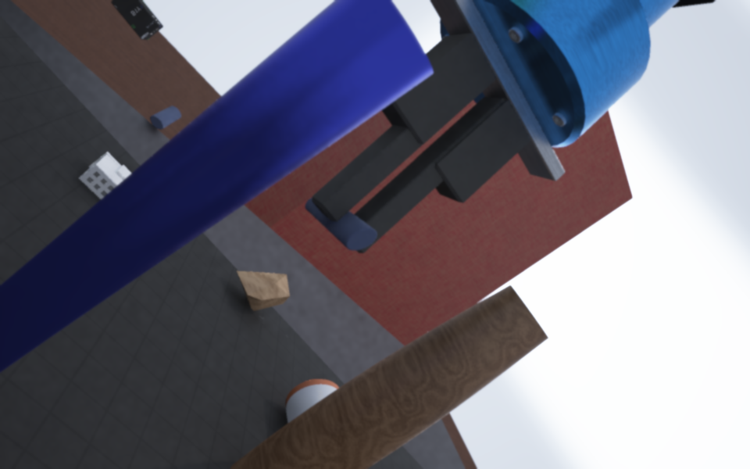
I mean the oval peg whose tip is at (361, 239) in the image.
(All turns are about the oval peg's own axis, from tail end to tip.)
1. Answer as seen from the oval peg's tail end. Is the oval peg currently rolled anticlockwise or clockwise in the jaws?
anticlockwise
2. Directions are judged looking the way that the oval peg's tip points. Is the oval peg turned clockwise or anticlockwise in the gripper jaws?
anticlockwise
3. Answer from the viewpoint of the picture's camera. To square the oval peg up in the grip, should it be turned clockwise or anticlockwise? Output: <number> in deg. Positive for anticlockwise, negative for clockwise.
19
